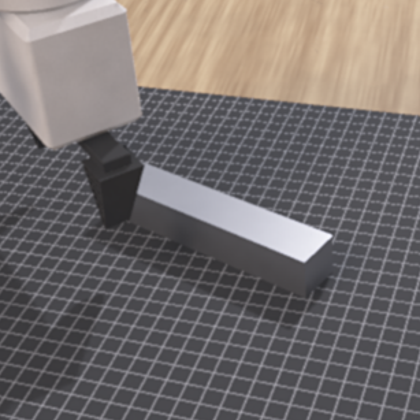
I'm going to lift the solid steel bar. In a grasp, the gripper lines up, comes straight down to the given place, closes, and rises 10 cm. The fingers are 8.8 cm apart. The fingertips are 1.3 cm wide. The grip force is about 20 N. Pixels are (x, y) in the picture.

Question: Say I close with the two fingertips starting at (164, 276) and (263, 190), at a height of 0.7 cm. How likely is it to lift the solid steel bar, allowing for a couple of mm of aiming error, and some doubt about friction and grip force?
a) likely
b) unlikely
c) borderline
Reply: a
